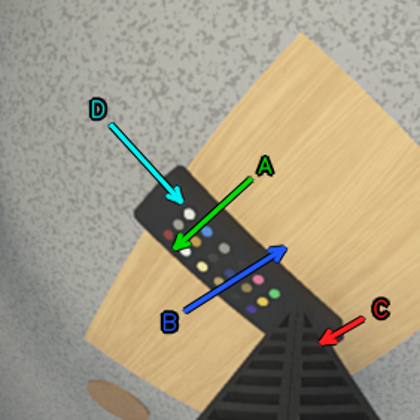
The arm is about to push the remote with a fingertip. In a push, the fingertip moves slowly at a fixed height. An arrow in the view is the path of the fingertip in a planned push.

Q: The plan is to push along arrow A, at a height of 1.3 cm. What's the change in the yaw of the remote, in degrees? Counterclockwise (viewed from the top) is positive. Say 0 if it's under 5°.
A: 27
